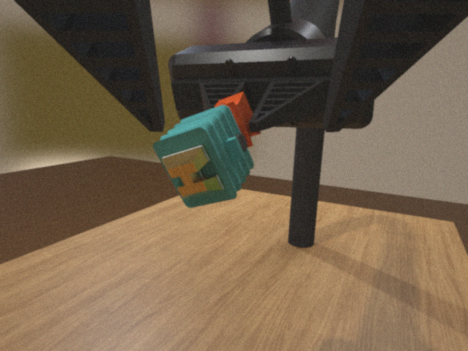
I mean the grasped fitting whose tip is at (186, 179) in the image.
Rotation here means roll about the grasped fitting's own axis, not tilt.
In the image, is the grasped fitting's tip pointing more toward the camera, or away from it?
Toward

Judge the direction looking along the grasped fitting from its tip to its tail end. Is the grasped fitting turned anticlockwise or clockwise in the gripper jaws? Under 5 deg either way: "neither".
Anticlockwise

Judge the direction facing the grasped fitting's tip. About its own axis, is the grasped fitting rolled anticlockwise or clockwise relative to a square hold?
Anticlockwise
